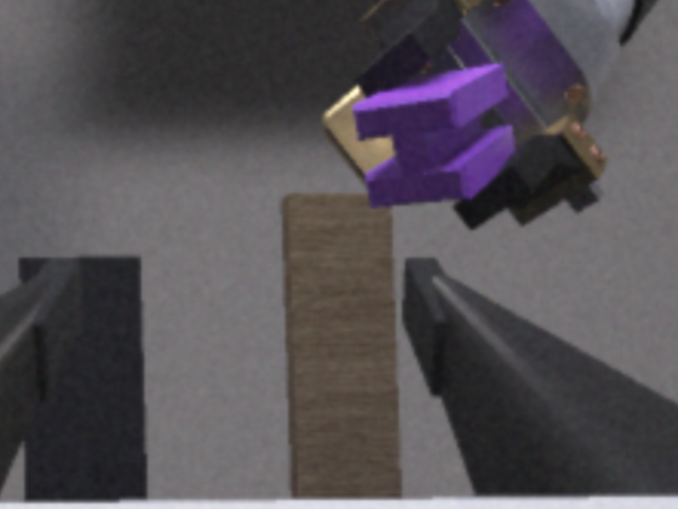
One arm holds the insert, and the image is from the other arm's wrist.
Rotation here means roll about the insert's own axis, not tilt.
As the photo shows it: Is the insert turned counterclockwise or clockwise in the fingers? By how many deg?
28° clockwise
